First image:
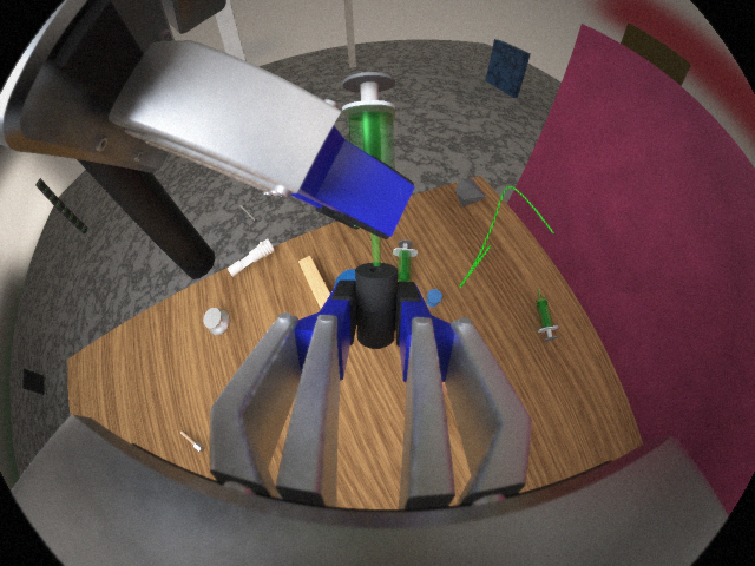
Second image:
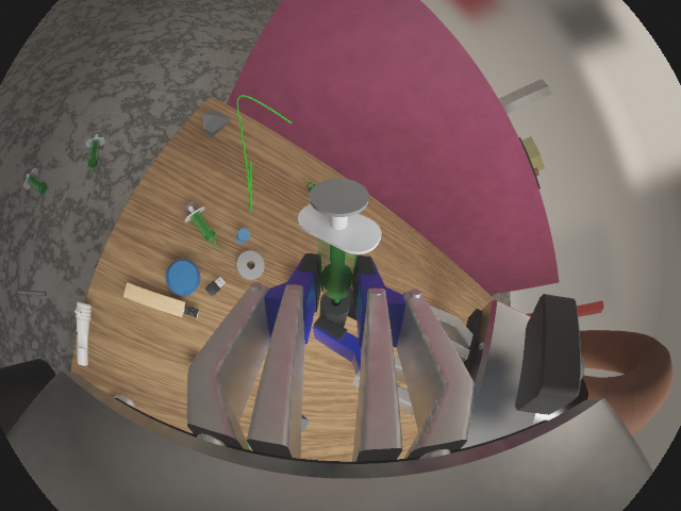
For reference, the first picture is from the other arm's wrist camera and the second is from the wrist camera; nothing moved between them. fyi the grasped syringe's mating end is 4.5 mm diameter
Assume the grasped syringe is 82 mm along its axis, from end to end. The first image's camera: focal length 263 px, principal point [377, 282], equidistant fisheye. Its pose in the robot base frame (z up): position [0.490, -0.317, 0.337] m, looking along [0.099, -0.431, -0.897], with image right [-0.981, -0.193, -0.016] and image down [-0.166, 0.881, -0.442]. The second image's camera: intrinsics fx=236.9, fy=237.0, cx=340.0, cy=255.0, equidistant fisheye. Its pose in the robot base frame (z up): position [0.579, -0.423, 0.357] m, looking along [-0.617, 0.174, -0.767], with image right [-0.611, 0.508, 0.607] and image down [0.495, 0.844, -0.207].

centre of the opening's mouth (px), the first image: [376, 269]
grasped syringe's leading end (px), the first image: [377, 265]
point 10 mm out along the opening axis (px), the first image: [377, 248]
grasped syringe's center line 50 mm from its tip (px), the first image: [372, 151]
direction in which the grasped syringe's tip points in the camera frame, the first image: [0.04, 0.93, 0.37]
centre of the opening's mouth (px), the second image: [335, 301]
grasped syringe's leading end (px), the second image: [336, 300]
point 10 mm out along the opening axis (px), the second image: [336, 294]
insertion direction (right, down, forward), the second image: [-0.10, 0.64, 0.76]
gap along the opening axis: 2 mm
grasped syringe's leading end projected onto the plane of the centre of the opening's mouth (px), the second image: [336, 302]
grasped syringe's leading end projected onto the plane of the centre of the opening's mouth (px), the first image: [377, 270]
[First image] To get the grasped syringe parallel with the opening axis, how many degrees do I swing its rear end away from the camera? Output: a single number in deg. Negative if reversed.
-3
